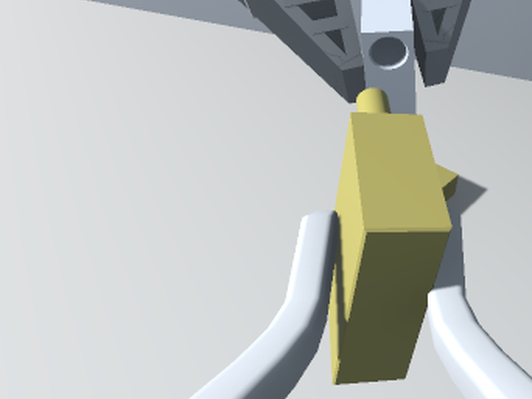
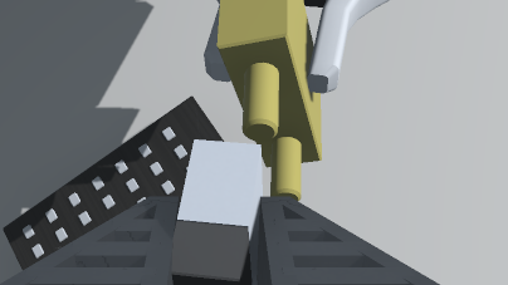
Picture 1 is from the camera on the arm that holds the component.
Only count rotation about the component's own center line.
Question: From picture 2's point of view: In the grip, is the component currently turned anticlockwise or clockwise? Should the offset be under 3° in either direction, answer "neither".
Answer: anticlockwise
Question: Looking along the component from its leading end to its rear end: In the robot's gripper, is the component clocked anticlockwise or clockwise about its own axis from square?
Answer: anticlockwise
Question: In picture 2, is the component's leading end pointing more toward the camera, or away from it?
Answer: toward
